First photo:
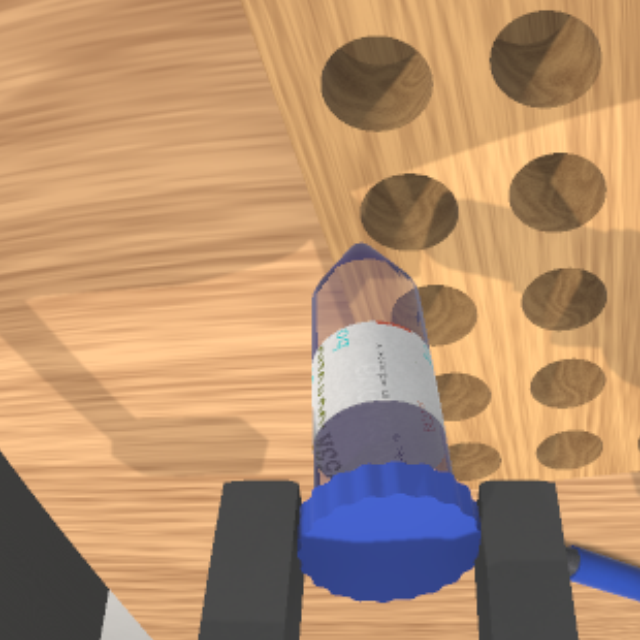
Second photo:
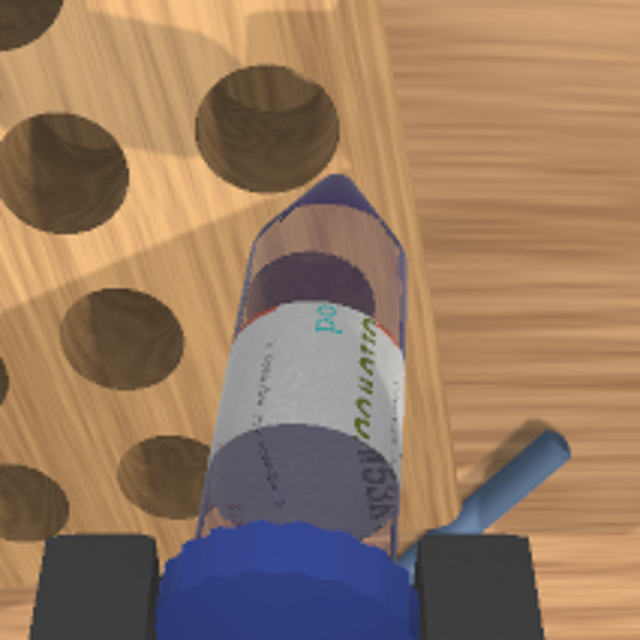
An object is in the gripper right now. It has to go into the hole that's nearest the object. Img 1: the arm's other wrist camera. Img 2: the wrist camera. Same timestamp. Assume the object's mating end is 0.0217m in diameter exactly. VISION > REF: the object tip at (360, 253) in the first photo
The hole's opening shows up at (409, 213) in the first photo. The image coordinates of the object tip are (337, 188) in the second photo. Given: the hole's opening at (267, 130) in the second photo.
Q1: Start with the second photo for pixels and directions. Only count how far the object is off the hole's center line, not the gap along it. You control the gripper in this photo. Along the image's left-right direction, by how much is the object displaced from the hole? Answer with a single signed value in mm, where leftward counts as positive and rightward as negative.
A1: -10.9 mm
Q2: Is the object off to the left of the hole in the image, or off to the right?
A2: It's off to the right.
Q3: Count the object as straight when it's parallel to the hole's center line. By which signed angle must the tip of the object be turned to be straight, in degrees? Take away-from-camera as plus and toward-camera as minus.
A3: +7°
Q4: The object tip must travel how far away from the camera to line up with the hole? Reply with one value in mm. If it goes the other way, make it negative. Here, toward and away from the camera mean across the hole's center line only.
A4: -1.8
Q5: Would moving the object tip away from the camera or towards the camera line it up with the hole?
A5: Towards
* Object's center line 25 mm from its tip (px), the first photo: (367, 321)
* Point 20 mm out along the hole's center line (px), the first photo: (410, 267)
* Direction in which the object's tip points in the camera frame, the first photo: [-0.09, -0.77, 0.63]
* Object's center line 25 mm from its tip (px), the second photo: (325, 293)
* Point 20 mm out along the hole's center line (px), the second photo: (263, 186)
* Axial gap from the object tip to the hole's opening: 17.2 mm
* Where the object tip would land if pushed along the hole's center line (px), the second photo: (334, 141)
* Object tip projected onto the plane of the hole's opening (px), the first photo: (363, 208)
